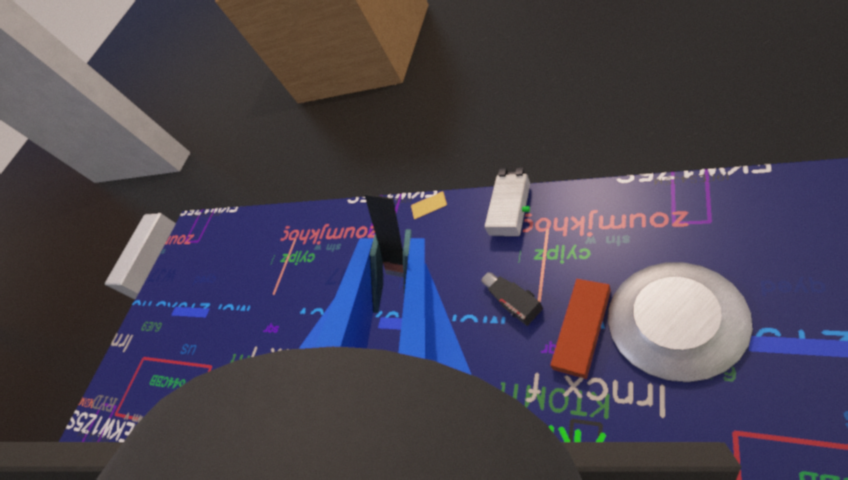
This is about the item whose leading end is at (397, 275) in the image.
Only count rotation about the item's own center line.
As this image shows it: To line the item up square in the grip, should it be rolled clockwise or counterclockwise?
counterclockwise
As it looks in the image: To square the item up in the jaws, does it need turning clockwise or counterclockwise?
counterclockwise
